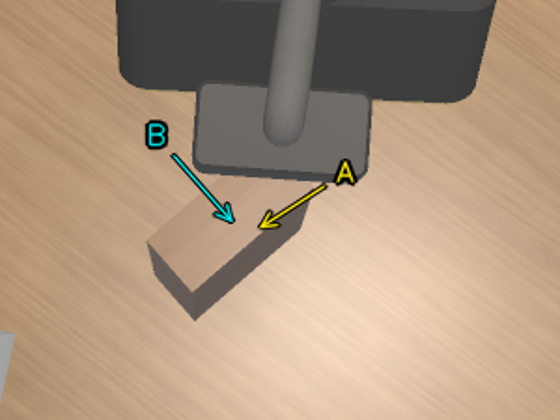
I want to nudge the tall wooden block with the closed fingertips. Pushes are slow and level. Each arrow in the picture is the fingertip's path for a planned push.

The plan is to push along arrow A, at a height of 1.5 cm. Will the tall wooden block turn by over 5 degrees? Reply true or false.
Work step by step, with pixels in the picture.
The push goes from [324, 186] to [261, 226].
In the picture, it goes mostly left.
The center of mass is at [229, 234]. Projected to the push's height, it's at [228, 247].
The push's line passes through the center of mass.
Pushing left, through the center of mass, slides it with almost no turn.
Answer: false
